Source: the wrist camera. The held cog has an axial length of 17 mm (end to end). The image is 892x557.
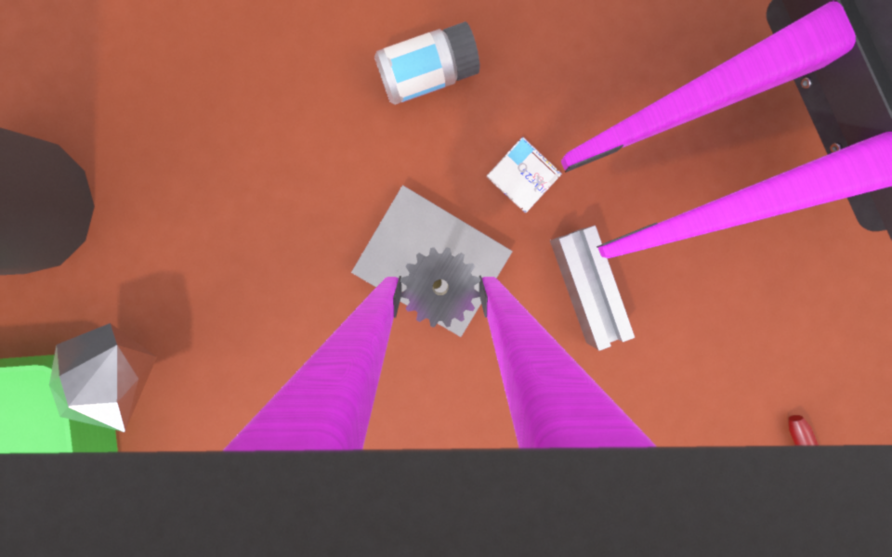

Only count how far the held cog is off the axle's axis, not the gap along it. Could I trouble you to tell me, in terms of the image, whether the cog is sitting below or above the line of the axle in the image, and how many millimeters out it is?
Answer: Below, 0.8 mm
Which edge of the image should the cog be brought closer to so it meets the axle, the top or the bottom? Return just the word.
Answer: top
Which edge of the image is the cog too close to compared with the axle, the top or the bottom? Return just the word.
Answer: bottom
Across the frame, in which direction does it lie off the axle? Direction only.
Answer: right
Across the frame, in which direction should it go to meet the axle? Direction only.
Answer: left
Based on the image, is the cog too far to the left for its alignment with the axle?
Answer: No
